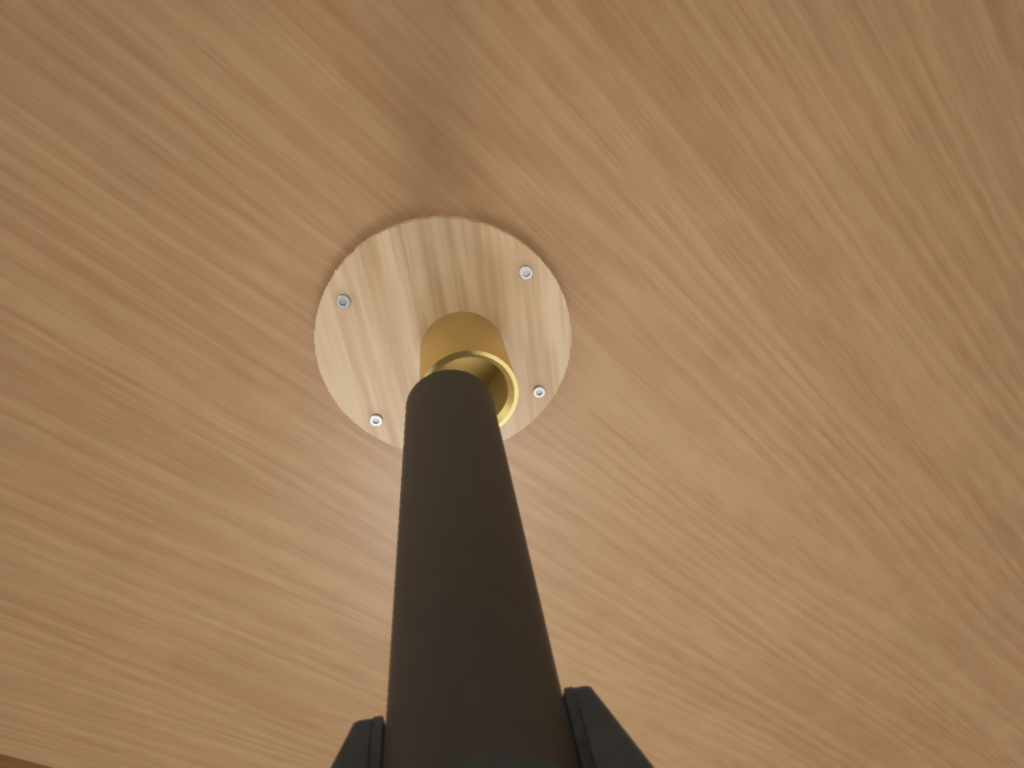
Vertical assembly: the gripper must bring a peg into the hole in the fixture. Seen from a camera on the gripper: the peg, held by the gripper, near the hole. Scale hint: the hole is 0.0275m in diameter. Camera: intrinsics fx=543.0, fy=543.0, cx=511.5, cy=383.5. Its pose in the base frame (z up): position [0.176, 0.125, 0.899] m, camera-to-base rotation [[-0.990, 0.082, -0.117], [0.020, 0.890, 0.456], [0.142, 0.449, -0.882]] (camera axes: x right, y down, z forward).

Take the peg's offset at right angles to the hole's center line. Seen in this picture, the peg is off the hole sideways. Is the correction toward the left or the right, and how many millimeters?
Toward the right, 7 mm

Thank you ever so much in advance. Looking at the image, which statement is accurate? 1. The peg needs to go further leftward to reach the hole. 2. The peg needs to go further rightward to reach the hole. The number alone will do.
2

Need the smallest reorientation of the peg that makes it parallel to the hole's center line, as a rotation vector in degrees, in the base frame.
[0, 0, 0]

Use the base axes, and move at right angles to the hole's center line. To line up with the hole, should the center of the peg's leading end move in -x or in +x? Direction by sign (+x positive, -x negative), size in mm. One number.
-7

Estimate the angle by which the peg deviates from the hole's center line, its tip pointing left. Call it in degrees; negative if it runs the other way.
0.0

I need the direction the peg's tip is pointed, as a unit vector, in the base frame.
[0.00, 0.00, -1.00]

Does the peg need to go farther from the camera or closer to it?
Farther from the camera, by 6 mm.

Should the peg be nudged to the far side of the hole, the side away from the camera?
Yes
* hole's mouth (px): (469, 395)
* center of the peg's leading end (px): (450, 409)
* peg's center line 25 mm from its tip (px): (454, 455)
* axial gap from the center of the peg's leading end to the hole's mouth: 19 mm
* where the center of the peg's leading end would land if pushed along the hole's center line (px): (448, 382)
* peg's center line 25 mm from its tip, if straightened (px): (454, 455)
